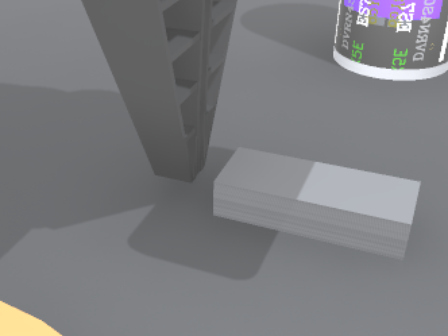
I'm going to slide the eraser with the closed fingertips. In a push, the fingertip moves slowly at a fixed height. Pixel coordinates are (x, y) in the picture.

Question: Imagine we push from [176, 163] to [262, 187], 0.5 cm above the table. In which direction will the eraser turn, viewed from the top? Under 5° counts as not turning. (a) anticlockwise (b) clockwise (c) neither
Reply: c
